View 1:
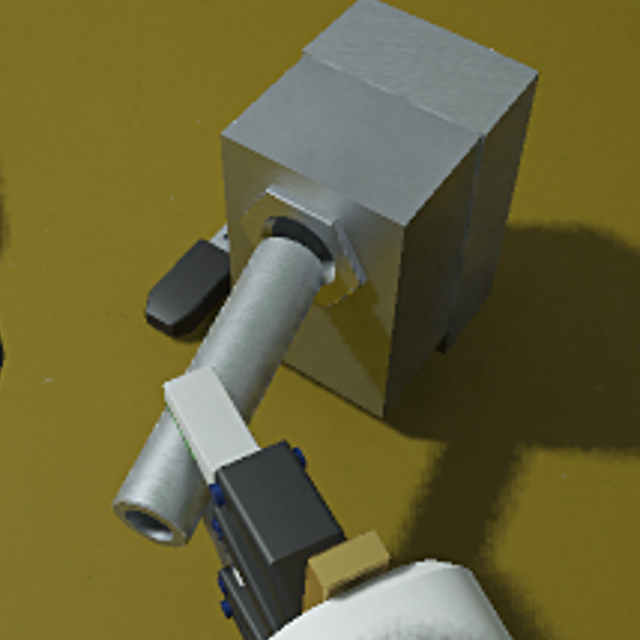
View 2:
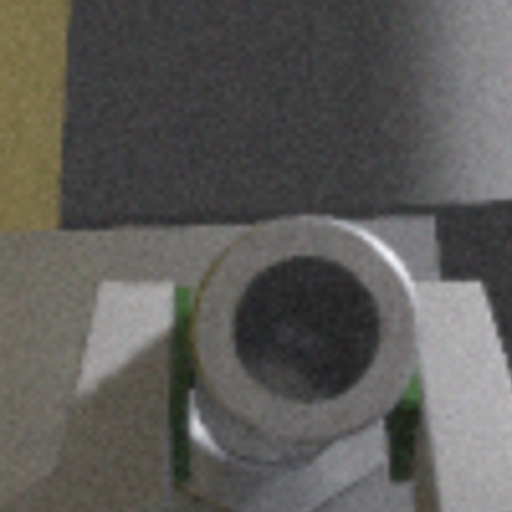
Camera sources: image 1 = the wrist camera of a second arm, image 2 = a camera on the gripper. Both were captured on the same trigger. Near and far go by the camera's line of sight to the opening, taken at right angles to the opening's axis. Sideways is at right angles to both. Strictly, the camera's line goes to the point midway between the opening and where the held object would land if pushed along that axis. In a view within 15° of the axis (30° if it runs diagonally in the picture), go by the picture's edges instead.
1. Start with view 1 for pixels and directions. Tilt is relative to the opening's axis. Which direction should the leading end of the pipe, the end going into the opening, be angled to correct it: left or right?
right
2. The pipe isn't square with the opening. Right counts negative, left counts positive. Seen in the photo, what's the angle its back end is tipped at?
-11°
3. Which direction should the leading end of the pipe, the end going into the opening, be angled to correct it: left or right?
right
